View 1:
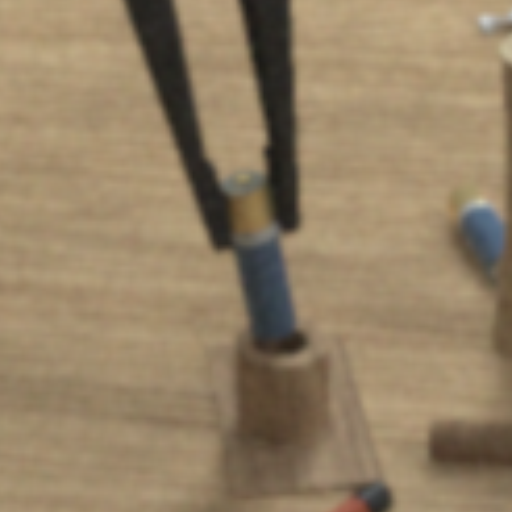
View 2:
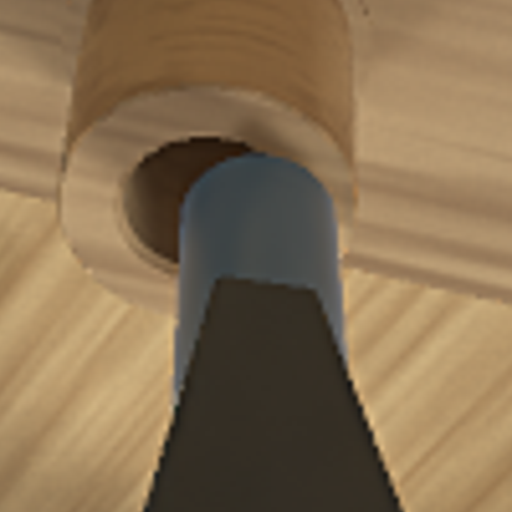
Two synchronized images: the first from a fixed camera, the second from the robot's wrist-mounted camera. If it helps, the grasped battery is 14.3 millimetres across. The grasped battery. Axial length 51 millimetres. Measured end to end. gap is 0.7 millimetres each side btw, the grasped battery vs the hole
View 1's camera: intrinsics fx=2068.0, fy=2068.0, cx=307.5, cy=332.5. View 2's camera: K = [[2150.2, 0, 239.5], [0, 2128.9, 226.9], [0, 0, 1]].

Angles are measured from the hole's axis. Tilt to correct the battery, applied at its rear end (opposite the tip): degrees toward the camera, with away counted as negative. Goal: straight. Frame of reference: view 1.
-2°

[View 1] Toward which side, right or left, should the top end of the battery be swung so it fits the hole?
right

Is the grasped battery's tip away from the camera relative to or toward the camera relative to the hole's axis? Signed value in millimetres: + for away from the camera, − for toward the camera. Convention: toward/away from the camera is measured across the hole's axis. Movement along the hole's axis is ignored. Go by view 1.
4.3

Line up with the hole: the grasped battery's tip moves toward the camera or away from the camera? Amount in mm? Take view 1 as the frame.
toward, 4.3 mm
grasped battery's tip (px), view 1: (273, 326)
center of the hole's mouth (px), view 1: (281, 341)
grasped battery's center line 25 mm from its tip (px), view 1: (258, 256)
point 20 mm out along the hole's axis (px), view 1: (280, 282)
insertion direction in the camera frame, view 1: [0.01, 0.85, 0.53]
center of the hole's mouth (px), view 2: (206, 210)
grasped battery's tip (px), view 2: (258, 221)
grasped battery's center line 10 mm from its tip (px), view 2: (259, 275)
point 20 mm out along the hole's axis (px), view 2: (197, 349)
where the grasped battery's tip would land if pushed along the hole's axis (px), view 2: (259, 206)
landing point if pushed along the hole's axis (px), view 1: (273, 333)

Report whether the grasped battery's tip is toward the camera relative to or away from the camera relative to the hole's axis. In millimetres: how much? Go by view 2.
toward, 0.7 mm
